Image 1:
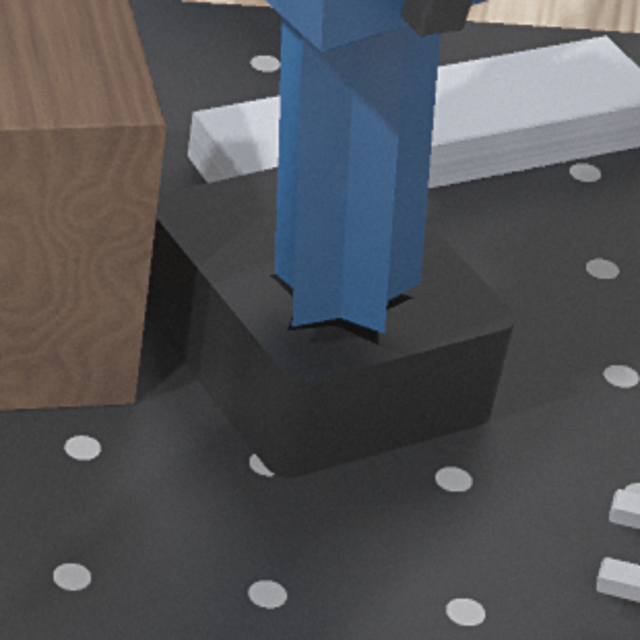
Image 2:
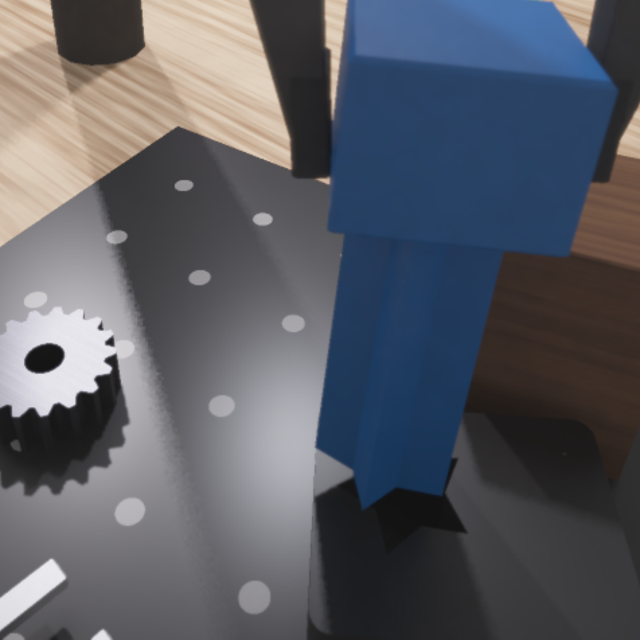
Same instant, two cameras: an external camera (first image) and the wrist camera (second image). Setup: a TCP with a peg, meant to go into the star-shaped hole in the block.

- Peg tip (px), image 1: [344, 291]
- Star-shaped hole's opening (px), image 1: [339, 300]
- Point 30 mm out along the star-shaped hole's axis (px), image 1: [360, 188]
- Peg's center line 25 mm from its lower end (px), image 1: [349, 196]
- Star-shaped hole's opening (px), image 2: [406, 490]
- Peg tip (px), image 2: [382, 454]
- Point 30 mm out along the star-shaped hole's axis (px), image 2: [419, 408]
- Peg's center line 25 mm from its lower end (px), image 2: [397, 378]
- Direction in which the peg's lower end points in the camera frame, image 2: [-0.09, 0.89, 0.45]
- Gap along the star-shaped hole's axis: 7.9 mm
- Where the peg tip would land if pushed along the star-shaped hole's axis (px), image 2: [380, 474]
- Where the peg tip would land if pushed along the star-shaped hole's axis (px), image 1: [339, 320]
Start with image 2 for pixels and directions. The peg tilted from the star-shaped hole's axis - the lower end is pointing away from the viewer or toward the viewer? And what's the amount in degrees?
Toward, 6°
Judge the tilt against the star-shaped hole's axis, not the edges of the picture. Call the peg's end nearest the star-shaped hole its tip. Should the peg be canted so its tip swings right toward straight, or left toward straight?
Right
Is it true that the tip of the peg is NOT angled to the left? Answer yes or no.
no
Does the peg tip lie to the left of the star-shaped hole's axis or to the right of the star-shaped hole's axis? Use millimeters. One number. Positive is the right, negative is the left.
-6.8
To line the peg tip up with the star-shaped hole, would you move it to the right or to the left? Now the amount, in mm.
Right, 6.8 mm
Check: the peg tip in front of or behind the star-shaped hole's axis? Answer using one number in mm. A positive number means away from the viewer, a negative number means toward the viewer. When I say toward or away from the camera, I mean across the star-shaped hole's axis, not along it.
2.5
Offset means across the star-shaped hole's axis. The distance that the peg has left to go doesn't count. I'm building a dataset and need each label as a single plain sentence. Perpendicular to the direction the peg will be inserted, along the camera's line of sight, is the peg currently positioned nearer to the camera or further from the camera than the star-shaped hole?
It is positioned further from the camera.
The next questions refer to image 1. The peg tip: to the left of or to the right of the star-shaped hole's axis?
Right
